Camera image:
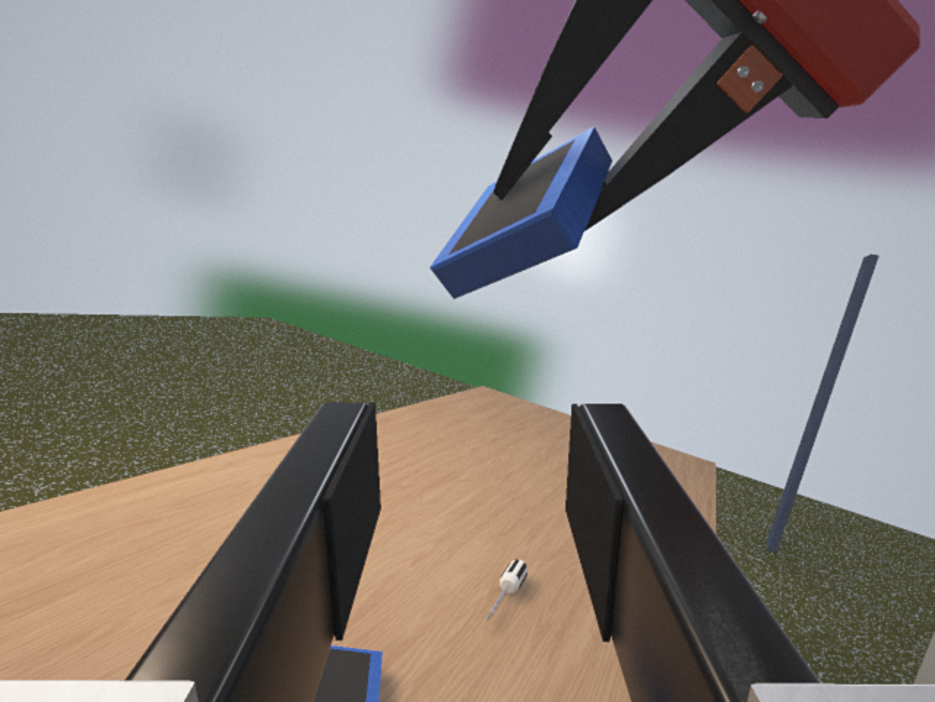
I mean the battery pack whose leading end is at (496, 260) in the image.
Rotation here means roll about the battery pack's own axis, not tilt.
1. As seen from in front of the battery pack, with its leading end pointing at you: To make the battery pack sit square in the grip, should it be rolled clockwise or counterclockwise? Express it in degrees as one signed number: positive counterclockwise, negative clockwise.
19
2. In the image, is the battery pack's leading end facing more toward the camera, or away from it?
Toward
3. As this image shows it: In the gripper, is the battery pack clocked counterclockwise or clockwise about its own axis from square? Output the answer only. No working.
Clockwise
